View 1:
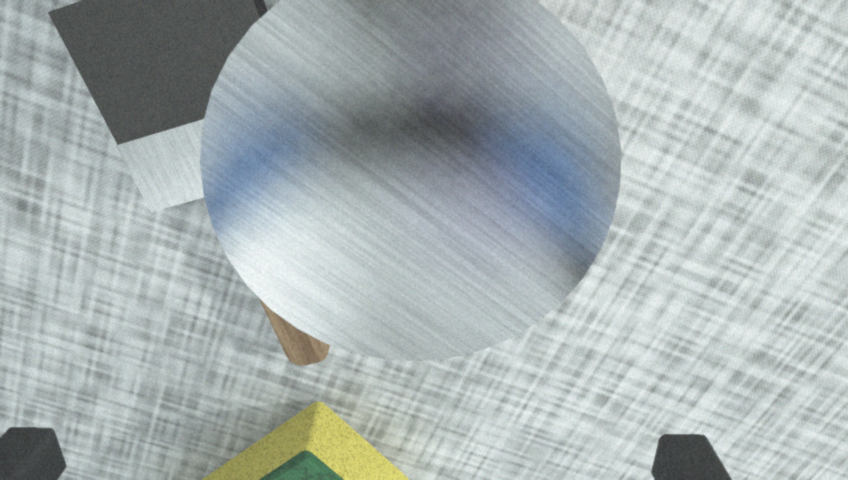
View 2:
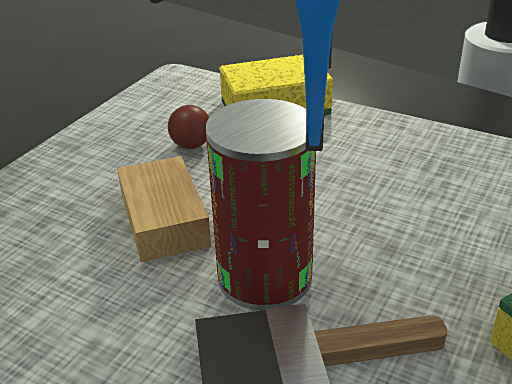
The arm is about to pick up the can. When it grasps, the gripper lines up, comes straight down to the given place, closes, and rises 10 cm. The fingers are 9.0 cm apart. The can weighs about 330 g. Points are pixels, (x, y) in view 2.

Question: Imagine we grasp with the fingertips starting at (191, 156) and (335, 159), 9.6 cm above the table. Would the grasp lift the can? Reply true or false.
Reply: true
